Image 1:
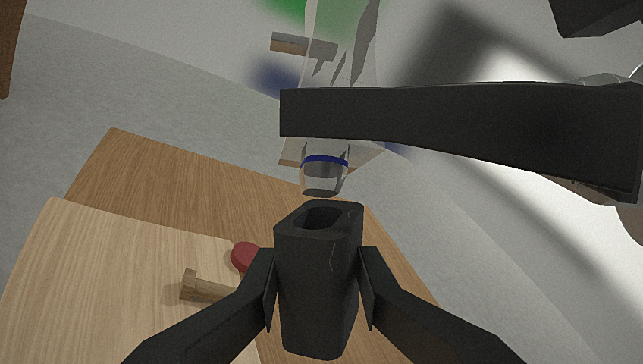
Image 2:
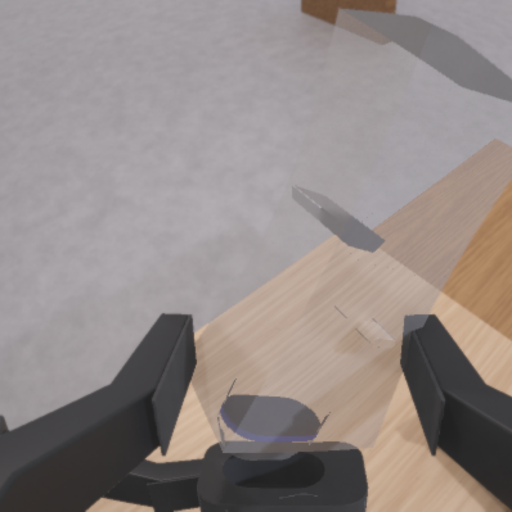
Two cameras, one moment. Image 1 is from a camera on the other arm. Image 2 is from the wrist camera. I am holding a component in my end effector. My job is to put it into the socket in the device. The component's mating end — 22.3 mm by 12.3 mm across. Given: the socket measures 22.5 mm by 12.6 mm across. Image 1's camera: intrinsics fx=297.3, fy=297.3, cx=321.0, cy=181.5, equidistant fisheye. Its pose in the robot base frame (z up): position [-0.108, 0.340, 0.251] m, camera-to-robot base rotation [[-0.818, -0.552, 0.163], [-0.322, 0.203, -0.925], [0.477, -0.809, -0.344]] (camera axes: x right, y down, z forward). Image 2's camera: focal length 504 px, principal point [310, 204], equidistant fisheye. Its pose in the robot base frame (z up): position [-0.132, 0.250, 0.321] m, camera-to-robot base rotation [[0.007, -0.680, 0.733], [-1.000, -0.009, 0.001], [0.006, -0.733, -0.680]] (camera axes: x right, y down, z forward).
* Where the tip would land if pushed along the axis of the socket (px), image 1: [319, 220]
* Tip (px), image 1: [319, 193]
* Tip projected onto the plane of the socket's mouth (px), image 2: [259, 472]
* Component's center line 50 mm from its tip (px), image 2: [367, 236]
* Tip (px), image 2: [257, 444]

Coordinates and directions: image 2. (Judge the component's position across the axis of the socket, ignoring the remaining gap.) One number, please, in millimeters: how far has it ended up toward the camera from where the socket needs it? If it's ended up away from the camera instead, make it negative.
+0.9 mm

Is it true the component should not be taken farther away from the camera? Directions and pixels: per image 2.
No
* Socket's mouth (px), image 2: [273, 469]

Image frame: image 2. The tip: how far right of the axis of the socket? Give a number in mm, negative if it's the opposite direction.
-3.1

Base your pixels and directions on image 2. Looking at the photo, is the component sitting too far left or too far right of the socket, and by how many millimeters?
Too far left, 3.1 mm

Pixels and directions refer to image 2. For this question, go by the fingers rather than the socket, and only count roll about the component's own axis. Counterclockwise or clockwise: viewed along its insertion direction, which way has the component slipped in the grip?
It has slipped counterclockwise in the grip.
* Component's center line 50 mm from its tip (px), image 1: [335, 51]
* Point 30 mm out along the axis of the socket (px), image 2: [269, 354]
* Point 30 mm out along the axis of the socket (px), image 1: [318, 119]
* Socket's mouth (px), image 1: [318, 216]

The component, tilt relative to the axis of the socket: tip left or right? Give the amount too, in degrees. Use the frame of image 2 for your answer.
Left, 24°
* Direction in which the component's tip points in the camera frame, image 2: [-0.42, 0.89, 0.17]

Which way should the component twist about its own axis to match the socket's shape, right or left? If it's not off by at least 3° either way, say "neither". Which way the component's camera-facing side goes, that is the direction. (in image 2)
Left

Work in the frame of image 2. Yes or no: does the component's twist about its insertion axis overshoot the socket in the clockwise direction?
No

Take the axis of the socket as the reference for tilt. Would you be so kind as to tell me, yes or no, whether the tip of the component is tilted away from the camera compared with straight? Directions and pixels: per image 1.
No

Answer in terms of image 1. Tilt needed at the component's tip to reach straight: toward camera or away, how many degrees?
Away, 23°
